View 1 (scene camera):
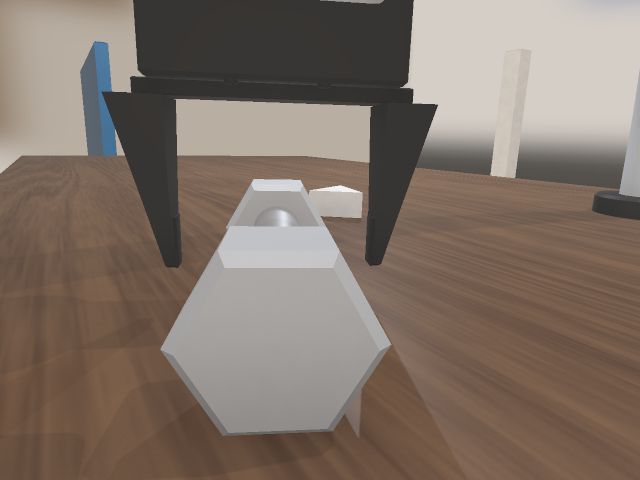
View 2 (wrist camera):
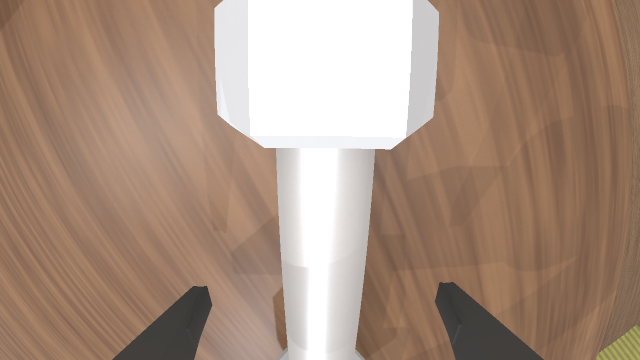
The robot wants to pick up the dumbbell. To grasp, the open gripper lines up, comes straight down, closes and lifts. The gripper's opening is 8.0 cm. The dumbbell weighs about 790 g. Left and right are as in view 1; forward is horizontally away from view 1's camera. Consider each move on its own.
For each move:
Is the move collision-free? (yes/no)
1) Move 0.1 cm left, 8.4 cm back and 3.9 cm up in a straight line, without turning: yes
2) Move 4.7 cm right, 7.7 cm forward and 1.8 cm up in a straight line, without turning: no
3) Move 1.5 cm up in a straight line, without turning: yes
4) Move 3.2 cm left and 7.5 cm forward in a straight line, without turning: no
